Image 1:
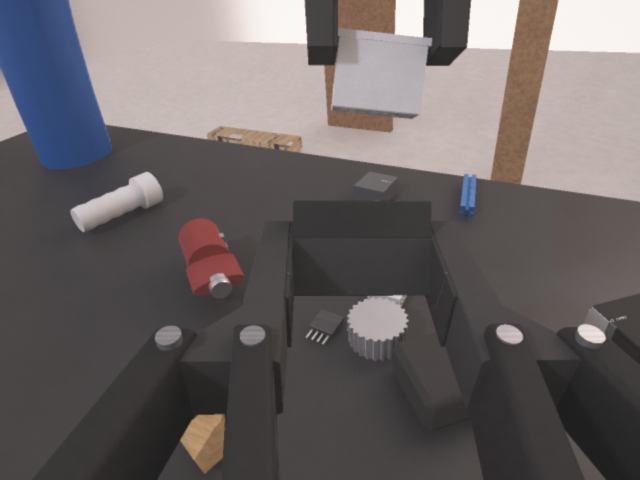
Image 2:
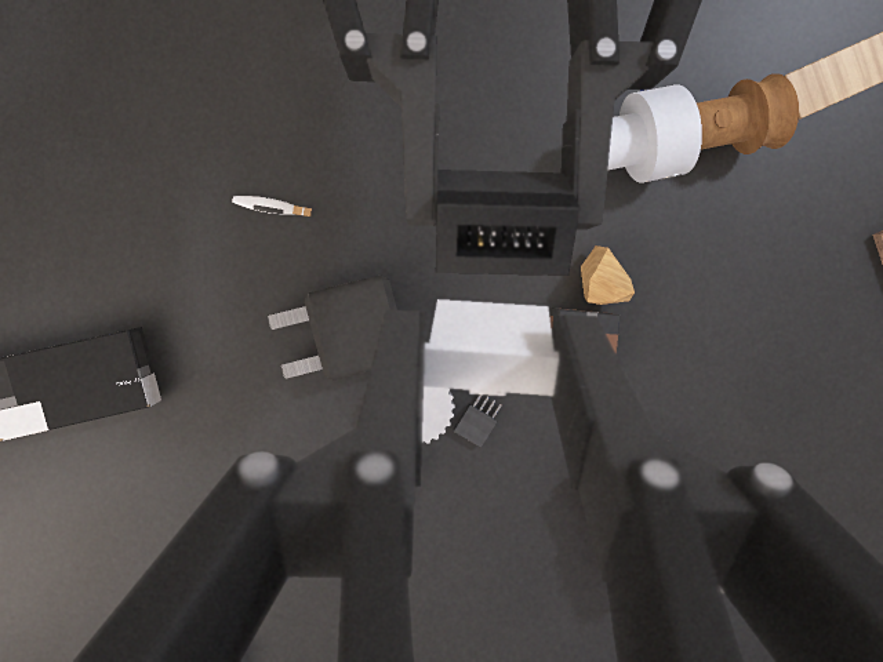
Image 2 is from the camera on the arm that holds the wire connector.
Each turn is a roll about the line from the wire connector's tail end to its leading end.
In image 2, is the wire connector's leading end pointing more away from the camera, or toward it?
Away

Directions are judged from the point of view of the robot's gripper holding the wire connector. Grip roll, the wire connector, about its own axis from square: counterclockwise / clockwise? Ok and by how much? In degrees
1 degree counterclockwise
